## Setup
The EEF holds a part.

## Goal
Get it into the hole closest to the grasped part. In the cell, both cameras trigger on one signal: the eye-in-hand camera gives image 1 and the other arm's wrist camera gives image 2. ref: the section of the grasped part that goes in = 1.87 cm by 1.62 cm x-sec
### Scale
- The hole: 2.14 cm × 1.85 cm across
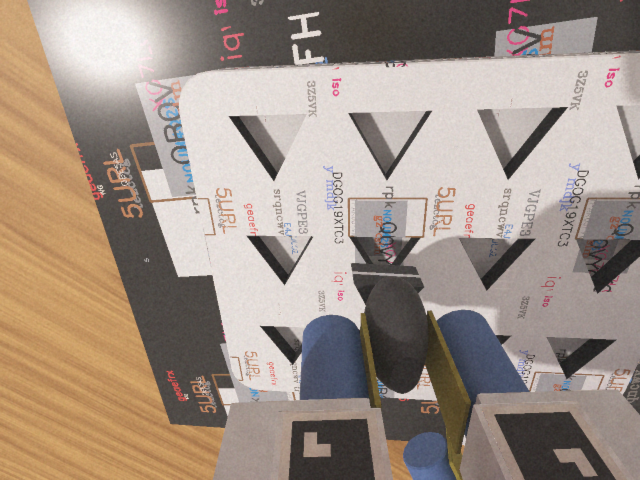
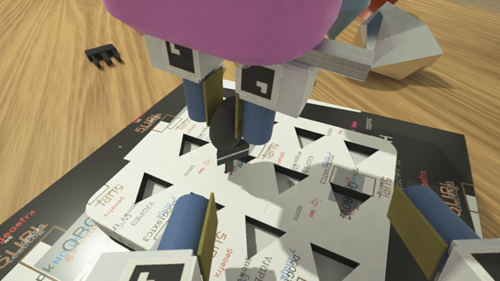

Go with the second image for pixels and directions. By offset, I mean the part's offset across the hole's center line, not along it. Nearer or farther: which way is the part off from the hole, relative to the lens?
Nearer

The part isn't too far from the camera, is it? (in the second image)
No, it isn't.

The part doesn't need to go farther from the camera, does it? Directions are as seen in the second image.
Yes, it does.

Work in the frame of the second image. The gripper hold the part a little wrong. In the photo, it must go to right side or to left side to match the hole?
Right side

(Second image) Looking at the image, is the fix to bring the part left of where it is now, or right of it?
The fix is to bring it right.

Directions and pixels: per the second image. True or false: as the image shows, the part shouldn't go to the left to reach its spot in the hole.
True

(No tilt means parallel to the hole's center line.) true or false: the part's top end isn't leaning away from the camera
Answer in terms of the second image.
true

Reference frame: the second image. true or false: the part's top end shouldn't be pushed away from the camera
false

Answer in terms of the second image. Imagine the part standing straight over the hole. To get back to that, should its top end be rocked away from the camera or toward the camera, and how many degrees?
Away from the camera, 4 degrees.

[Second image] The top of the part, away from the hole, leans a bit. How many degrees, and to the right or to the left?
5° to the right

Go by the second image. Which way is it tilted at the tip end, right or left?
left

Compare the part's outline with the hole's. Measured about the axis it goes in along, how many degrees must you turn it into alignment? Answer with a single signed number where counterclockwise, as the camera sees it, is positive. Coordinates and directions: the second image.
+6 degrees

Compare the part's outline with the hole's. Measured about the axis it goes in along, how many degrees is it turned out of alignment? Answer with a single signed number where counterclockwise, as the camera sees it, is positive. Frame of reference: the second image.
-6 degrees
